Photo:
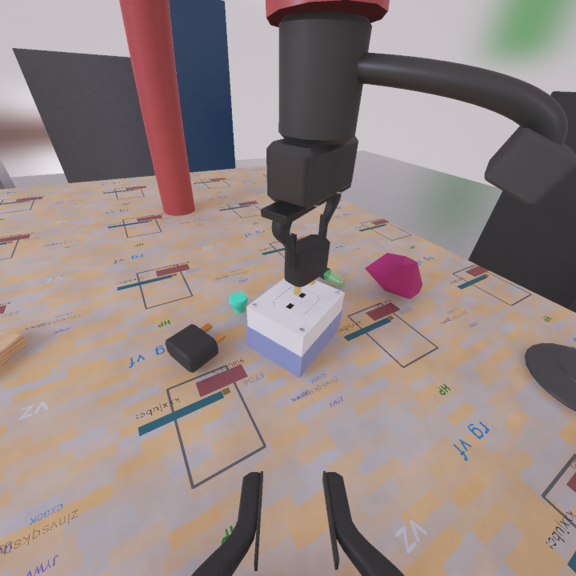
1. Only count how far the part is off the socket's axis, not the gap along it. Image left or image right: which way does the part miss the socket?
Image right
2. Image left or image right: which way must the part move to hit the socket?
Image left
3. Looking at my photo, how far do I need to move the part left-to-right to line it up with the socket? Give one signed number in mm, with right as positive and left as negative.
-7.2 mm
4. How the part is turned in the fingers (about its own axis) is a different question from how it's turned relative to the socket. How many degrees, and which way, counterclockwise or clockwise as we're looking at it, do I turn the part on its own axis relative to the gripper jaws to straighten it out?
7 degrees counterclockwise
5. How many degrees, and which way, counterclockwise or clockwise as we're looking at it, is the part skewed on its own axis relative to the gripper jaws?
7 degrees clockwise
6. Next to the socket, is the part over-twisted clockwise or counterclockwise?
clockwise
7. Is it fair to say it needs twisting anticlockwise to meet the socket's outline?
Yes
